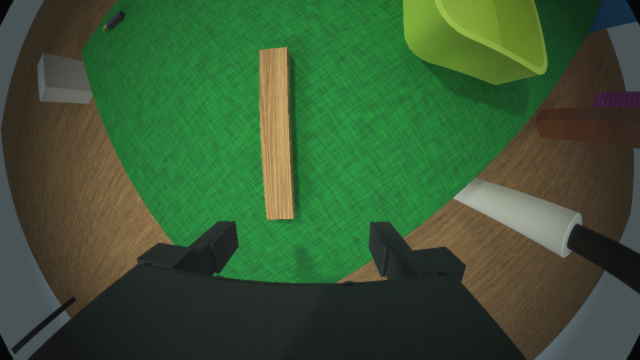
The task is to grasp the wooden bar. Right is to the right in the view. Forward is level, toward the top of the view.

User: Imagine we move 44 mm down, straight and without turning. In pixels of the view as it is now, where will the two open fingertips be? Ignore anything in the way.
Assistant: [258, 209] and [356, 209]

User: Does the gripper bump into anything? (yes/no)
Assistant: no
